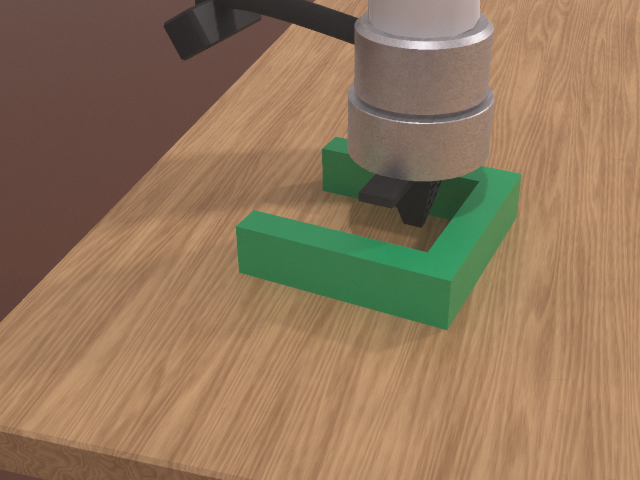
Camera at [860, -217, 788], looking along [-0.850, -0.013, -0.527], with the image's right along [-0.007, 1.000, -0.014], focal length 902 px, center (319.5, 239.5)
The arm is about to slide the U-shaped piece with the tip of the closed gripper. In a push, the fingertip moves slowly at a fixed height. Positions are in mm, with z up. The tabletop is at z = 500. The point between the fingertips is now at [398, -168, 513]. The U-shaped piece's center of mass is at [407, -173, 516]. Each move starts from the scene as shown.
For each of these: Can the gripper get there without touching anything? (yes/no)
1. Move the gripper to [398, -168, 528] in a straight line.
yes
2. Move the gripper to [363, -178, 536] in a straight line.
yes
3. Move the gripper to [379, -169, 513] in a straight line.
yes
